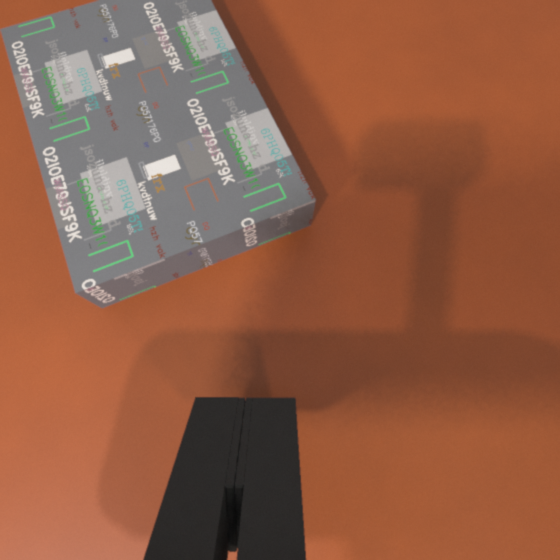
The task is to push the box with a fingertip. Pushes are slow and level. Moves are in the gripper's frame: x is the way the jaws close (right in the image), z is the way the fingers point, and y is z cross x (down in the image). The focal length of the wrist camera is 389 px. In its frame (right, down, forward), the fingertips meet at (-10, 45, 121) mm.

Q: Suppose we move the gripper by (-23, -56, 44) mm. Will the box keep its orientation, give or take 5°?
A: Yes

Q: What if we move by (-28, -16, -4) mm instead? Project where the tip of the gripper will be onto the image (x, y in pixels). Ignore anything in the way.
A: (146, 391)
